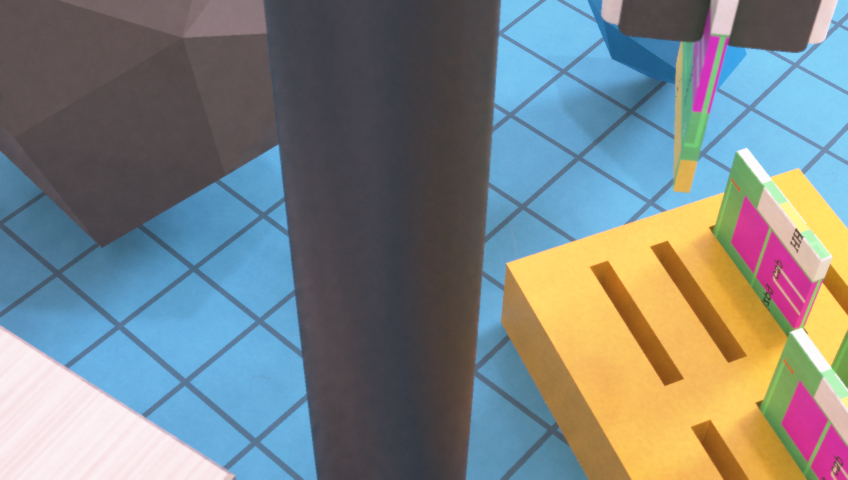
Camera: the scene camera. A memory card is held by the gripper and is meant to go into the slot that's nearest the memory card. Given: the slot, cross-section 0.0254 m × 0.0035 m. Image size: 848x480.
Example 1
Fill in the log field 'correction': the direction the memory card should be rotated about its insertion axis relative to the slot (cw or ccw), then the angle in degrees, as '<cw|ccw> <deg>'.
ccw 31
